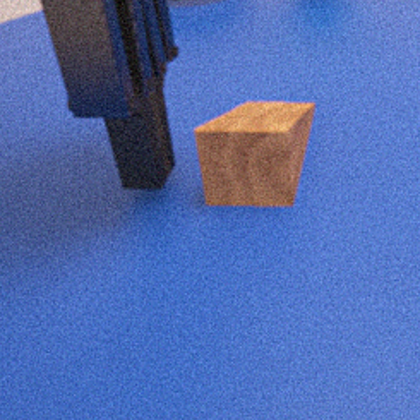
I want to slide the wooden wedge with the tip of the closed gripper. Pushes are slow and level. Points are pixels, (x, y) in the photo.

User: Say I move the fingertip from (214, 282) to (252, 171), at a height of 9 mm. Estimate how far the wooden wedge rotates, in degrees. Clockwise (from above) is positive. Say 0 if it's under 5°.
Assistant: 0
